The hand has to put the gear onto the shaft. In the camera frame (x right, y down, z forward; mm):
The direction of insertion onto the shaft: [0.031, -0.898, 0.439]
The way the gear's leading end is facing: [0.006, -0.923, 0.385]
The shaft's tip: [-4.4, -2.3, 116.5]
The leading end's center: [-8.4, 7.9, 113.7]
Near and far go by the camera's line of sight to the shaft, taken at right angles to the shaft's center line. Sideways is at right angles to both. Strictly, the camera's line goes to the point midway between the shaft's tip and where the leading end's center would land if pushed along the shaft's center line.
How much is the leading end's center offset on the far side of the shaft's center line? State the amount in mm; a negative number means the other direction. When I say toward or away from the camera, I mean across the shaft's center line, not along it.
2.2
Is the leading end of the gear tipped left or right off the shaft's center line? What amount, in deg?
left, 2°
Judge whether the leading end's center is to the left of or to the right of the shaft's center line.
left
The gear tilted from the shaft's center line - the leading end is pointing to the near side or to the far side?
near side
